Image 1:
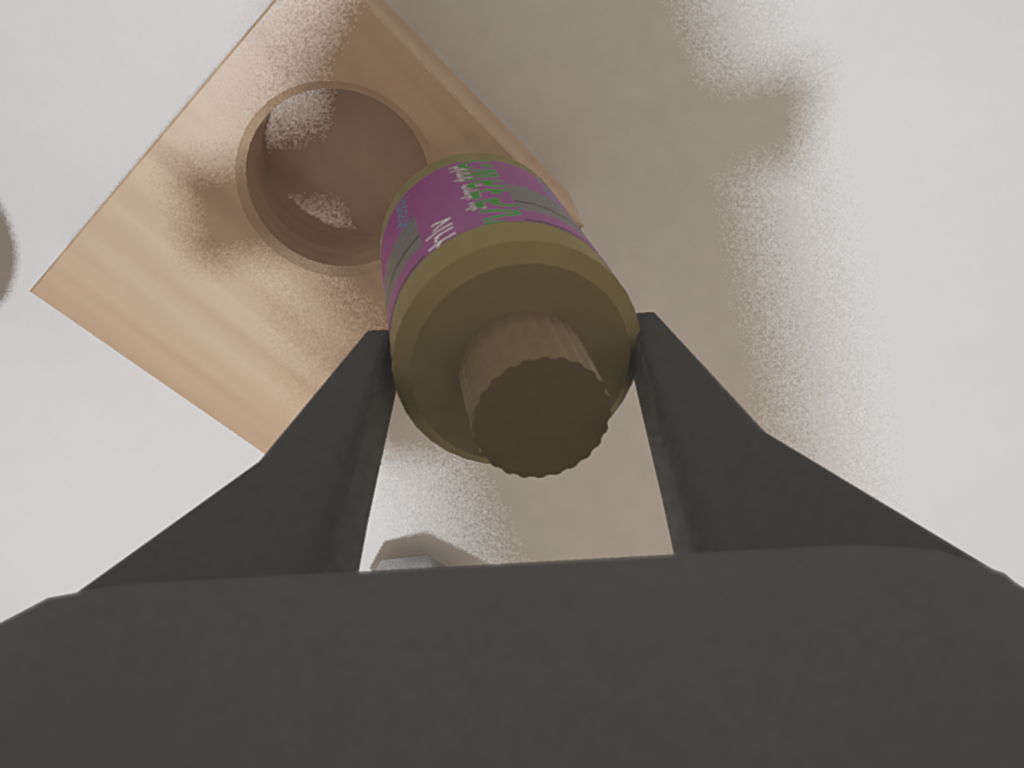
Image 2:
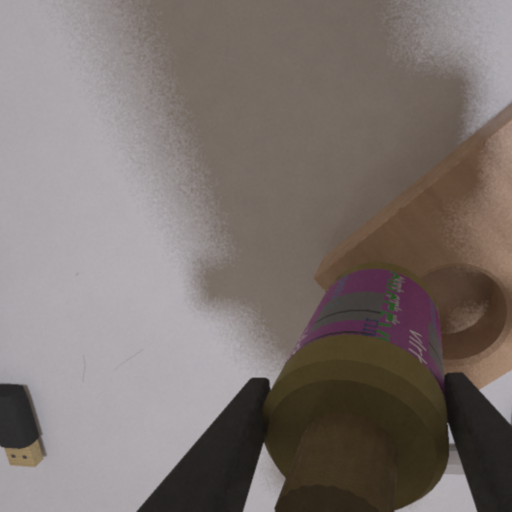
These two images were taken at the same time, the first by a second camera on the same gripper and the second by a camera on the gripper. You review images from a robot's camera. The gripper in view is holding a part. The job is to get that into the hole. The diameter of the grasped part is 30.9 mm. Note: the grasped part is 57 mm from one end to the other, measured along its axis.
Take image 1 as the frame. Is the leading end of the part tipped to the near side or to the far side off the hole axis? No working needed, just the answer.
far side
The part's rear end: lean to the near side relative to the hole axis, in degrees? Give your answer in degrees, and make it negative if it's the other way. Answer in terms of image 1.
2
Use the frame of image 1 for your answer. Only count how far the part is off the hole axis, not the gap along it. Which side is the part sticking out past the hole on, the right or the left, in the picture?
right
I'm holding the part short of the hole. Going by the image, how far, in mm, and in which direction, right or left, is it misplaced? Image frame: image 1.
24 mm, right
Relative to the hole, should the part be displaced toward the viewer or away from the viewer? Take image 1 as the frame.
Toward the viewer
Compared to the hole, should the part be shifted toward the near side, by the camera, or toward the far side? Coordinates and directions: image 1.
Toward the near side, 3 mm.
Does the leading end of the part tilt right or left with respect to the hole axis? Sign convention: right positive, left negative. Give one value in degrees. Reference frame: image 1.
-5
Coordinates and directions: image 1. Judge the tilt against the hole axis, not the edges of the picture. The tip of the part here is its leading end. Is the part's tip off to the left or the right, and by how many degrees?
The left, 5°
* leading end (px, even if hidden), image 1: [473, 242]
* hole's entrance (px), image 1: [338, 184]
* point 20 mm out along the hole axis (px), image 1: [325, 224]
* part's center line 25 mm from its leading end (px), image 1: [496, 302]
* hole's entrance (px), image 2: [454, 317]
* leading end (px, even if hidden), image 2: [380, 313]
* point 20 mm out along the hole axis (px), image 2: [468, 355]
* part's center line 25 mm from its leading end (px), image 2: [367, 371]
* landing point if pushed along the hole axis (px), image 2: [380, 292]
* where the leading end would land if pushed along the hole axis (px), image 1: [470, 215]
